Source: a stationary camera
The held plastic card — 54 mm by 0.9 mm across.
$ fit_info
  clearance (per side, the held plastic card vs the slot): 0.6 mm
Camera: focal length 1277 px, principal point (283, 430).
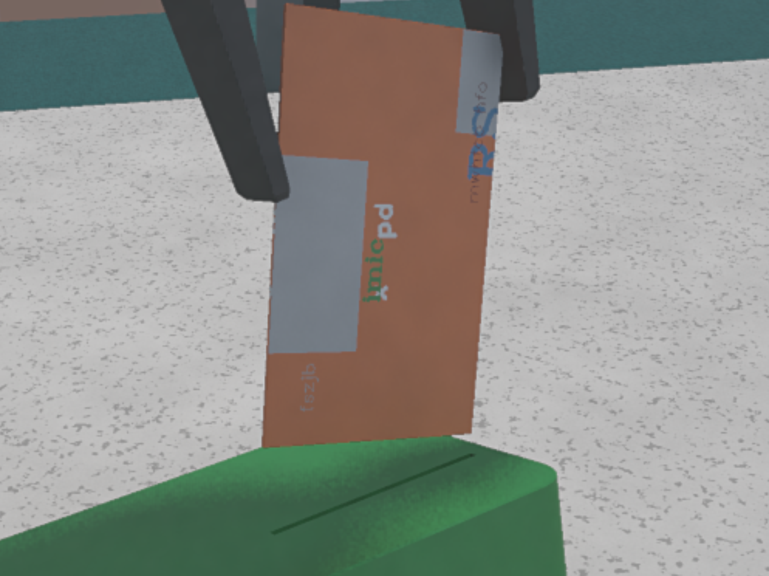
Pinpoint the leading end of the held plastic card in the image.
(371, 440)

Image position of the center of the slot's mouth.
(377, 492)

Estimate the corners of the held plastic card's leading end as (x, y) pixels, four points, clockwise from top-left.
(267, 447), (464, 433), (466, 434), (269, 448)

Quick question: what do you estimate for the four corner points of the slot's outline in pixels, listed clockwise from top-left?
(270, 531), (469, 453), (475, 455), (275, 534)

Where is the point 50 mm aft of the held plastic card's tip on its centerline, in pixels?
(387, 202)

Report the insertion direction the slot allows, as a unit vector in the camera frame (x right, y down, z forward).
[0.16, 0.94, 0.31]

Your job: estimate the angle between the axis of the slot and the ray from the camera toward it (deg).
69°

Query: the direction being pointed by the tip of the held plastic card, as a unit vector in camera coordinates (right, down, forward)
[-0.05, 0.98, 0.18]

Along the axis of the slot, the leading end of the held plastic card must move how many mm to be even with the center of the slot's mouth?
13.5 mm

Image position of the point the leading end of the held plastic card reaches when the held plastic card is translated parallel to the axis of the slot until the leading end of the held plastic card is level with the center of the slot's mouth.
(380, 499)

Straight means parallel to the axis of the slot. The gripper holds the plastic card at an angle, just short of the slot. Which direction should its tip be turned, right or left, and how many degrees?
Right, 12 degrees

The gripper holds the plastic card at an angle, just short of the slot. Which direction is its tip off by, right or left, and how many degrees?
Left, 12 degrees

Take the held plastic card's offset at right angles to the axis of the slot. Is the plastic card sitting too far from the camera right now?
No

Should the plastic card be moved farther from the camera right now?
Yes

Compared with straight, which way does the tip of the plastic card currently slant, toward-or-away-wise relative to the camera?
Toward the camera

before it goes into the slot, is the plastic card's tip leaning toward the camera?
yes
